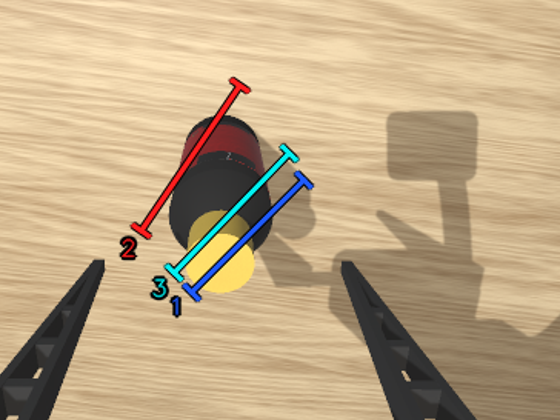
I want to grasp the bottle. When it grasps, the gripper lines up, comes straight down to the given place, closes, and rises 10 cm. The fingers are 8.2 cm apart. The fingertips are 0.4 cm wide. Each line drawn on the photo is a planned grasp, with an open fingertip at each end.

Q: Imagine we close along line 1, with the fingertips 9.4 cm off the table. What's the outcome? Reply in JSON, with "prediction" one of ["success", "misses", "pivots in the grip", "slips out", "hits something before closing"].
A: {"prediction": "slips out"}
